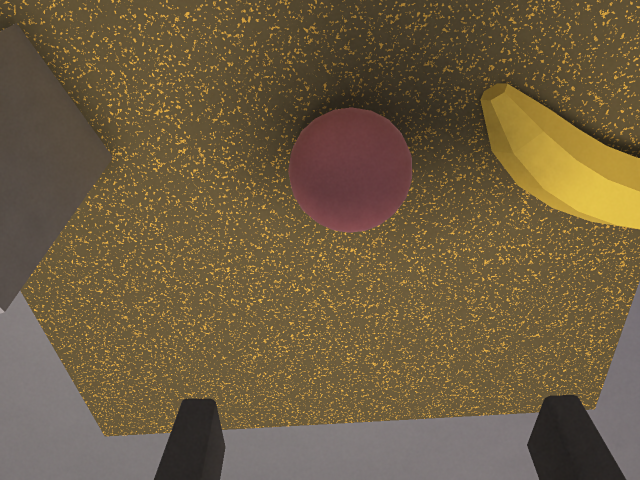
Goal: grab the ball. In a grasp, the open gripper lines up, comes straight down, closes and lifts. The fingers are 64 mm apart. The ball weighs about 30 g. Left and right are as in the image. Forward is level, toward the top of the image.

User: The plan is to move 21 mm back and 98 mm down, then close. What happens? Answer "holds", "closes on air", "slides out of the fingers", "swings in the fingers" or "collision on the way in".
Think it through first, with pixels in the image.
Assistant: Open fingertips: (267, 232) and (435, 230)
Their height above the table: 32 mm
Way in: clear.
The fingers overlap it by 10 mm from their tips.
They meet a corner or a slope.
That's too steep for friction to hold.
Answer: slides out of the fingers

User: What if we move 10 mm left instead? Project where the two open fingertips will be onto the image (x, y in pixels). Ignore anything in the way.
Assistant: (174, 425) and (488, 422)

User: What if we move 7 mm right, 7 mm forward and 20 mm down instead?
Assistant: (260, 327) and (542, 324)
